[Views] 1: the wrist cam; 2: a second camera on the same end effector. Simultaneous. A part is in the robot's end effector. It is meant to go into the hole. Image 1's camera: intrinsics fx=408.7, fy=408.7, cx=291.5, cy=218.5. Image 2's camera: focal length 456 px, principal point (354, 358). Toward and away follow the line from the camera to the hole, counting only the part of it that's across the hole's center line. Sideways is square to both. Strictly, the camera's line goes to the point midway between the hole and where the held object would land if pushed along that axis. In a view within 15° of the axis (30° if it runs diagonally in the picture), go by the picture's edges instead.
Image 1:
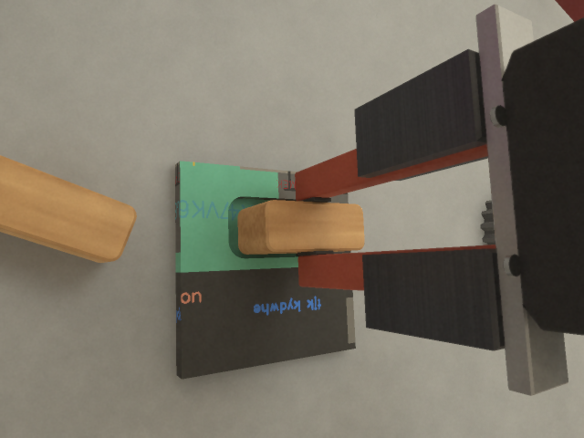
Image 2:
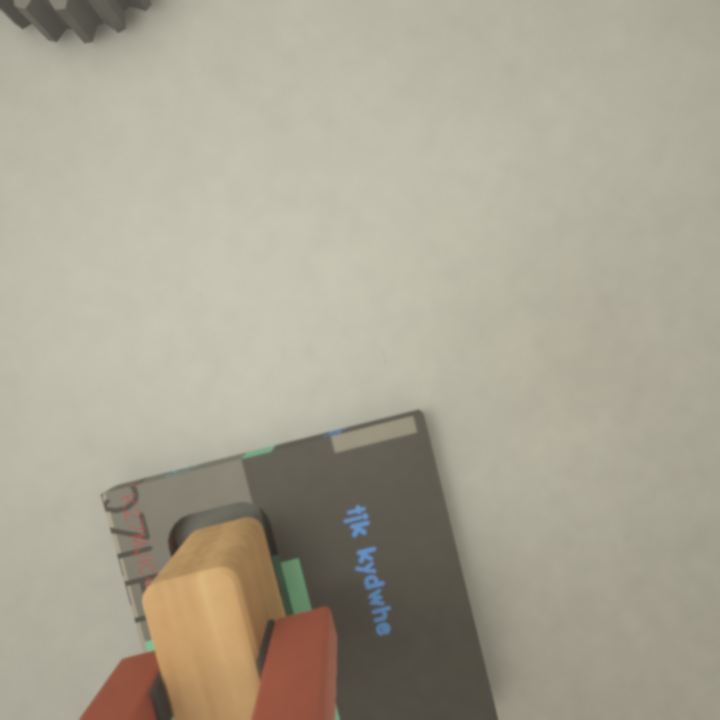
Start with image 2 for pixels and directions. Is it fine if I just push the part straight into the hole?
Yes. It's lined up and straight, so push it straight in.
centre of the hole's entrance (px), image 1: (284, 227)
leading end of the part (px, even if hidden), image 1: (285, 231)
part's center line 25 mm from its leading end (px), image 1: (313, 227)
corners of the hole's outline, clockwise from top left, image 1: (227, 195), (331, 201), (333, 255), (228, 259)
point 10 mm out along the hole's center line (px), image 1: (294, 225)
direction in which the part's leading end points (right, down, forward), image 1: [-0.51, 0.11, 0.86]
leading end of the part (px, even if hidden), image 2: (245, 609)
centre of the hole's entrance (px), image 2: (238, 608)
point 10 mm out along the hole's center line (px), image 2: (229, 631)
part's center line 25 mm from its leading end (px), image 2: (220, 675)
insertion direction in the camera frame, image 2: [-0.02, -0.03, 1.00]
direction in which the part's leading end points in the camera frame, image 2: [-0.02, -0.03, 1.00]
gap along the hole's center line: 0.1 cm
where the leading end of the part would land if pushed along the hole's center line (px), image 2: (246, 607)
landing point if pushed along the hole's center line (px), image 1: (284, 232)

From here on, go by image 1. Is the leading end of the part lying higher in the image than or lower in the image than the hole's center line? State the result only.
lower

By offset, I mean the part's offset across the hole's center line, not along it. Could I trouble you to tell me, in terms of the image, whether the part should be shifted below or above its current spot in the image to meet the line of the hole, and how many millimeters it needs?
Above, 2 mm
